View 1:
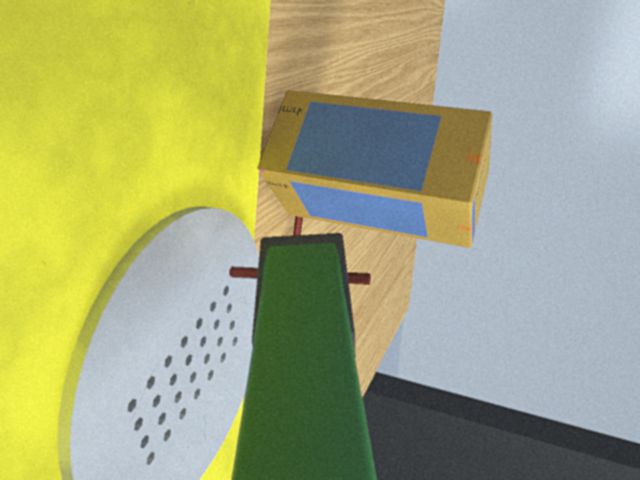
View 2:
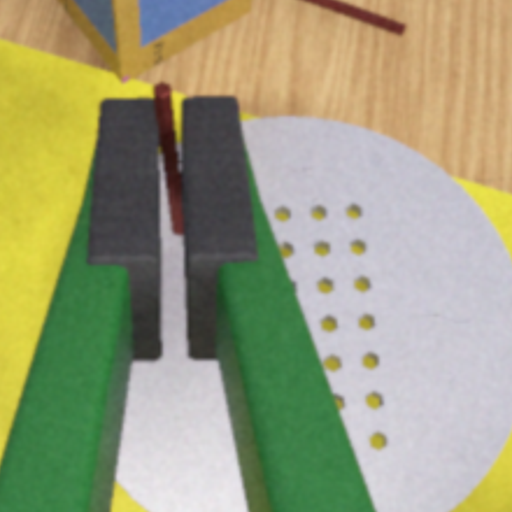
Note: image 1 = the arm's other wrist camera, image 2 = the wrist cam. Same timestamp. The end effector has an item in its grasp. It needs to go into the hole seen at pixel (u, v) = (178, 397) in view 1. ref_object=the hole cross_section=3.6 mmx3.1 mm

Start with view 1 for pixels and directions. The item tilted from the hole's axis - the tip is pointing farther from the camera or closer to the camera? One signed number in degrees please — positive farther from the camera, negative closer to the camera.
-3.4

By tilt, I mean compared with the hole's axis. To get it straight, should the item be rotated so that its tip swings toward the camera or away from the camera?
Away from the camera

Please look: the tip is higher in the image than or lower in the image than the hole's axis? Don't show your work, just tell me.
Higher

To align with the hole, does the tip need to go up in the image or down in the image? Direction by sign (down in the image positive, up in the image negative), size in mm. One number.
+34.6

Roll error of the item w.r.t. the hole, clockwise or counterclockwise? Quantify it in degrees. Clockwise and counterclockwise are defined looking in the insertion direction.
Unclear from this view: probably between 13.0° clockwise and 19.0° counterclockwise. I'd look again from closer, or from another side.

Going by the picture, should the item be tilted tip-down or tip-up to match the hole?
tip-up

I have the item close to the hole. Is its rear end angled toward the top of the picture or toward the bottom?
Top
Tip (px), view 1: (230,271)
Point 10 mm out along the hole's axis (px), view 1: (211,407)
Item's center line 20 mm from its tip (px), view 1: (304,275)
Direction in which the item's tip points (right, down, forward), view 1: [-0.97, -0.03, 0.24]
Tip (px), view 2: (179,229)
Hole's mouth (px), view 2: (332,362)
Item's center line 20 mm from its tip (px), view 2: (170,160)
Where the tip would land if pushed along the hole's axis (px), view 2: (179,243)
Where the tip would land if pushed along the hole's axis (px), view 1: (209,267)
